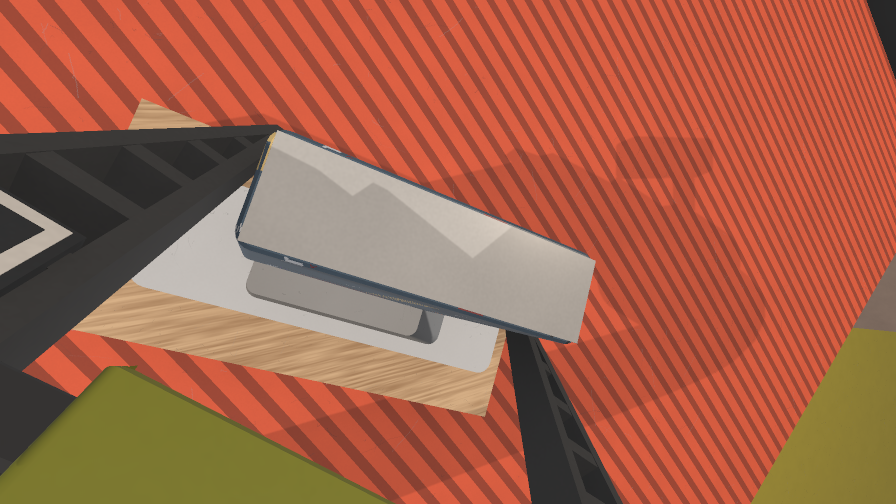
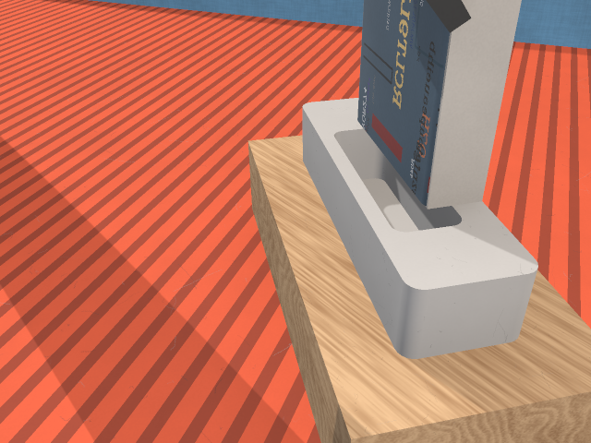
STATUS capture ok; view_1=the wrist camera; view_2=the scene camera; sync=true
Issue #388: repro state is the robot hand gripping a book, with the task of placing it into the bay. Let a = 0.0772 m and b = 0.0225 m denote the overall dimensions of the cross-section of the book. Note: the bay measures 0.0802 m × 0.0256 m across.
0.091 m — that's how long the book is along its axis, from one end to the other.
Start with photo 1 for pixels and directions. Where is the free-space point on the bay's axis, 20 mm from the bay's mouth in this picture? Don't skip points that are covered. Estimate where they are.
(369, 294)
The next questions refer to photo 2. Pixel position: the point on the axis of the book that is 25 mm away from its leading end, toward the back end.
(418, 96)
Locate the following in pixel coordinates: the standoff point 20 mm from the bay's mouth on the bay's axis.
(394, 124)
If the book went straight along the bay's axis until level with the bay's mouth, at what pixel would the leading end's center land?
(411, 160)
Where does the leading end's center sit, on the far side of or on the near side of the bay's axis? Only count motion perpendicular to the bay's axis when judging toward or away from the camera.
Far side
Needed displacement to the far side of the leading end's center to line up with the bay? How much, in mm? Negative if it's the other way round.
-10.8
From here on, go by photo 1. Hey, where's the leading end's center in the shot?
(351, 259)
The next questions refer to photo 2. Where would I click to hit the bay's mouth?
(390, 171)
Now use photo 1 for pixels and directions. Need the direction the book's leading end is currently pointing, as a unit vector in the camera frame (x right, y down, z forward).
[-0.42, 0.03, 0.91]
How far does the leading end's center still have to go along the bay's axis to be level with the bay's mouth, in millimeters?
2.5 mm
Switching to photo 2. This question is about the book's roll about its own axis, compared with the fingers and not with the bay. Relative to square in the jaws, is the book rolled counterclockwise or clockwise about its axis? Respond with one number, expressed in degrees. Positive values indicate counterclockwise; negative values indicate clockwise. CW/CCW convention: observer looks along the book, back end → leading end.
18
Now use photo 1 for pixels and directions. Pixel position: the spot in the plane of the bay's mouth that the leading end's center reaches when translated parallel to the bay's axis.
(350, 259)
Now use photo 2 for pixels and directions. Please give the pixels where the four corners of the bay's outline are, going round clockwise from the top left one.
(331, 132), (386, 126), (466, 223), (395, 233)
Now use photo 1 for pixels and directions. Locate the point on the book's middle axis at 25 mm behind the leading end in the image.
(367, 258)
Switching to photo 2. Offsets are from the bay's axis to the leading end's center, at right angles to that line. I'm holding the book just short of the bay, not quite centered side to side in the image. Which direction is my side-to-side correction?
Leftward.
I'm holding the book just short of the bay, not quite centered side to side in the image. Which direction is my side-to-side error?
Rightward.
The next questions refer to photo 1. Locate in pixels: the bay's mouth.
(357, 291)
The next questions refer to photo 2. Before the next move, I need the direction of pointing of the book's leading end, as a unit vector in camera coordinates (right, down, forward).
[0.01, 0.83, 0.56]
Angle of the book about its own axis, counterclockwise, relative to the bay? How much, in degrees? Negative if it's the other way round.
1
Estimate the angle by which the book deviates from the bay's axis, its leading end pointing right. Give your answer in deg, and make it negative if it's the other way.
0
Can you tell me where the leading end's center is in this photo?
(412, 155)
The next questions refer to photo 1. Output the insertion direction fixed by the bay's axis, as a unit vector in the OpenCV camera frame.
[-0.42, 0.03, 0.91]
